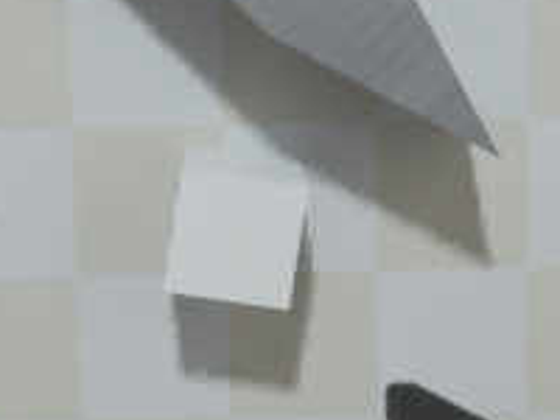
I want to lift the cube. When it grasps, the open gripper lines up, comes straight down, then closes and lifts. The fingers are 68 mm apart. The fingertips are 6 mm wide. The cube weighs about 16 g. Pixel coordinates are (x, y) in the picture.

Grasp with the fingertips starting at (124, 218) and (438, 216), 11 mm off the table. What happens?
It's held firmly, and lifts cleanly.
